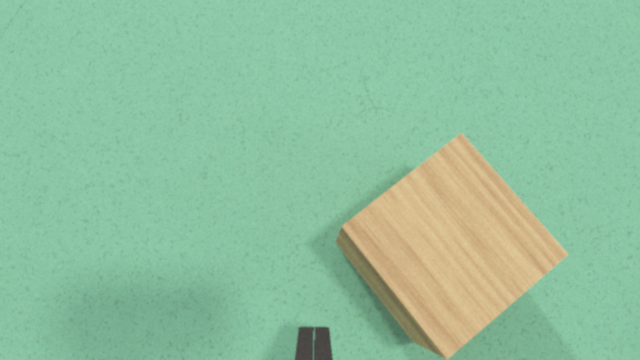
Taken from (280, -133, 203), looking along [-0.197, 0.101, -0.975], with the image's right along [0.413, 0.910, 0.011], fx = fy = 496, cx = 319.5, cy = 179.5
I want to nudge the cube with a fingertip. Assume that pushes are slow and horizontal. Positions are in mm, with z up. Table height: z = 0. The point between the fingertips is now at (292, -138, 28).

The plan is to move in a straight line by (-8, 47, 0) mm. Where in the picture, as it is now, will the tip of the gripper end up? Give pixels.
(426, 253)

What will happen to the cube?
It slides along with almost no turn.
